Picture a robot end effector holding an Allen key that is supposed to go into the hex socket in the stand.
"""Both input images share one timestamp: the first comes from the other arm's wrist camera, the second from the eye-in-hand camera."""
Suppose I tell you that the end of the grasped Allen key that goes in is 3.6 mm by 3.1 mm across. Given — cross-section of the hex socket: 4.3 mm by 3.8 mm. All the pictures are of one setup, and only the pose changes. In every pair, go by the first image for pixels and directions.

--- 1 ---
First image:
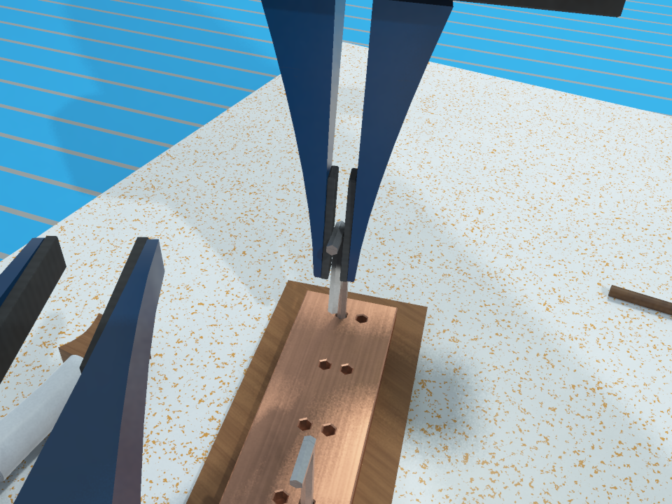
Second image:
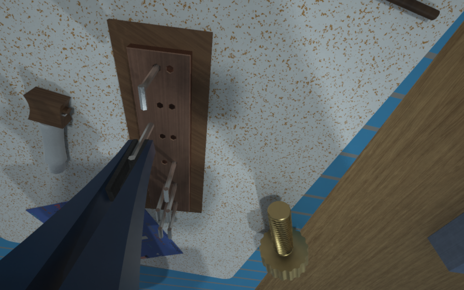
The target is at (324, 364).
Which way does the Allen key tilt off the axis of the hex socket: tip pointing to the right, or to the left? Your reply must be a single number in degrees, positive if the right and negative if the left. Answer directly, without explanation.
-1

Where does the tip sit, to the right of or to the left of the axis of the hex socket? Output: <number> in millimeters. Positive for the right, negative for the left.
+2
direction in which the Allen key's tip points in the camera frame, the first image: [-0.07, 0.81, 0.59]
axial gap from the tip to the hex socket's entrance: 24 mm

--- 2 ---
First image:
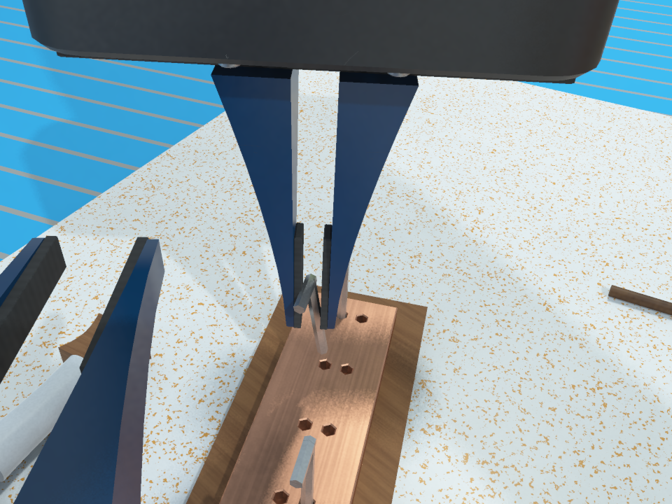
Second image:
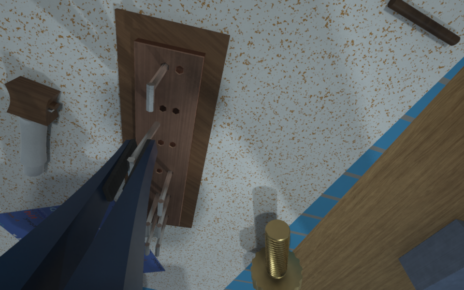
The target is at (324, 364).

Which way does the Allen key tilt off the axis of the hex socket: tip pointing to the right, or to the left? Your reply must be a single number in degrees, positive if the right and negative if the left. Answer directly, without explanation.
+8

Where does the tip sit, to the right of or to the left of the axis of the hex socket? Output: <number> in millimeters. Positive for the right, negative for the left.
-1
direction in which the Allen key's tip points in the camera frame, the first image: [0.11, 0.74, 0.66]
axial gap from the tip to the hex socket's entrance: 11 mm

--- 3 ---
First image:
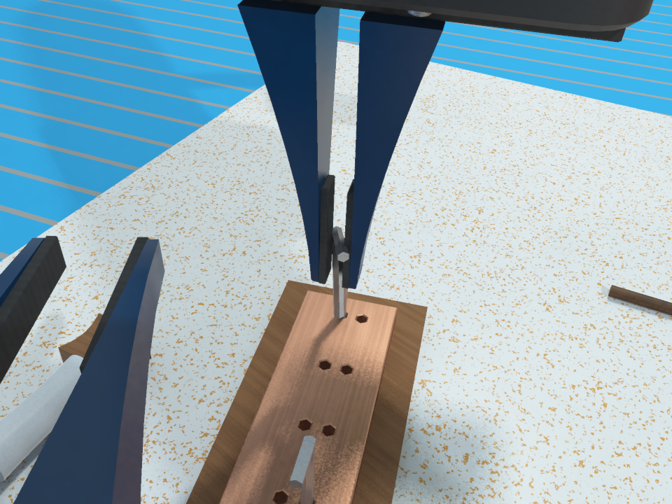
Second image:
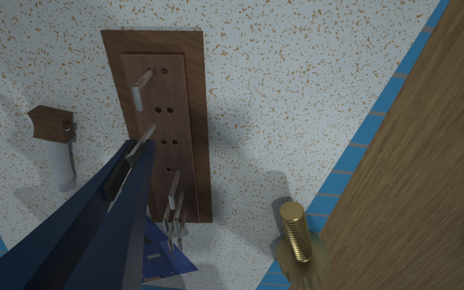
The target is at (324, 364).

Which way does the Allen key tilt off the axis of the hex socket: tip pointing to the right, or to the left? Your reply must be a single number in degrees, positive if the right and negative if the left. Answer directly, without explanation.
+4

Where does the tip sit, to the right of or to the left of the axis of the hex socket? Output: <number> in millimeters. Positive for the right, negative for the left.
+4
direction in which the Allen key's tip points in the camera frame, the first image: [0.02, 0.80, 0.60]
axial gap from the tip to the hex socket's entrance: 23 mm
